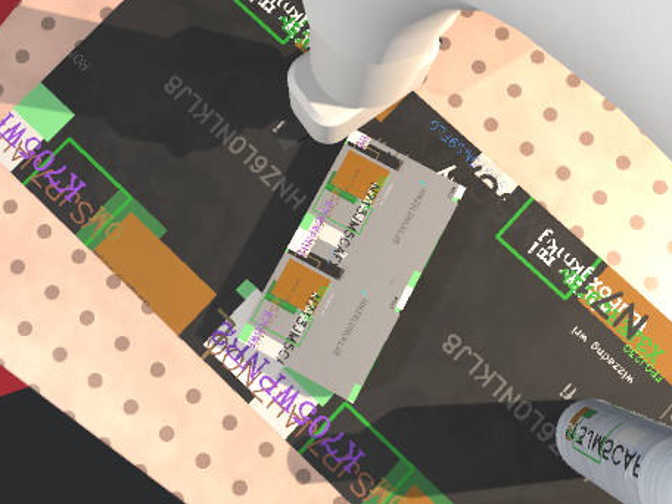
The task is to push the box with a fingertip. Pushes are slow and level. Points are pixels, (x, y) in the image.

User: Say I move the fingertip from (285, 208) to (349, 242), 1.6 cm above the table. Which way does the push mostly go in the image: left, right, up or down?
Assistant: right

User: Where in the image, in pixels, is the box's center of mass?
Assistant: (351, 263)

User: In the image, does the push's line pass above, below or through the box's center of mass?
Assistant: Above it

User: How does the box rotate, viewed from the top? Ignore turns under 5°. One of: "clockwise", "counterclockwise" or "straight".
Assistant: clockwise
